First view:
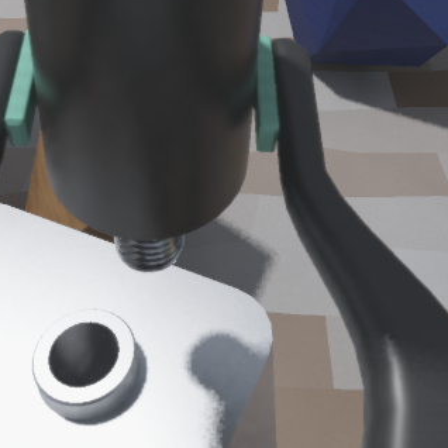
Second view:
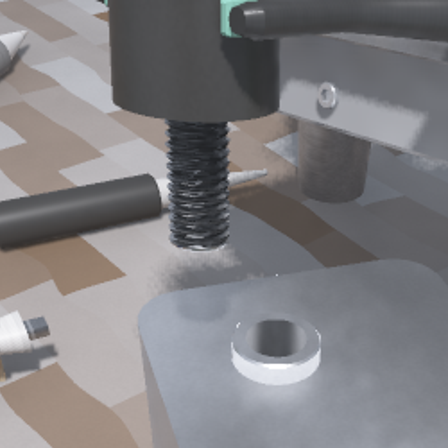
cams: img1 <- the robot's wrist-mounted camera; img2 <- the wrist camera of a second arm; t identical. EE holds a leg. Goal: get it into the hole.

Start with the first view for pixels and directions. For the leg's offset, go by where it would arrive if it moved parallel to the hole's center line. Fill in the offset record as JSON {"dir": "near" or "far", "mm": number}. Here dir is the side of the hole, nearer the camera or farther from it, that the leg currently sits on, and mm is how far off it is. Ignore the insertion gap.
{"dir": "far", "mm": 3.2}
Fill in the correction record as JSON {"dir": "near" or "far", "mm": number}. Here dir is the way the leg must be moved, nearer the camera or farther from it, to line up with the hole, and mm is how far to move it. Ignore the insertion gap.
{"dir": "near", "mm": 3.2}
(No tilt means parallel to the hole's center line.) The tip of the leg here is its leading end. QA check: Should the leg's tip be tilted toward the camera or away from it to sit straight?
The tip should be tilted 10° toward the camera.
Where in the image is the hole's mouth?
(83, 353)
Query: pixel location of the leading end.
(149, 243)
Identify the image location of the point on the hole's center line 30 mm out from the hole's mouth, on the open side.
(41, 222)
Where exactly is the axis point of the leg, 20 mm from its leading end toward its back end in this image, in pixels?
(147, 158)
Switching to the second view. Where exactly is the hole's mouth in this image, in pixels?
(276, 337)
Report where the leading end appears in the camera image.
(199, 241)
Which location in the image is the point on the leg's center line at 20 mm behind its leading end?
(197, 110)
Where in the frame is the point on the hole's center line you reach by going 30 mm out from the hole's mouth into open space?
(280, 175)
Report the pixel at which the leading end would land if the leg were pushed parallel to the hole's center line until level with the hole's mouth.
(203, 323)
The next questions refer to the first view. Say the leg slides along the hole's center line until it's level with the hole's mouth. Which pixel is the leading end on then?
(162, 310)
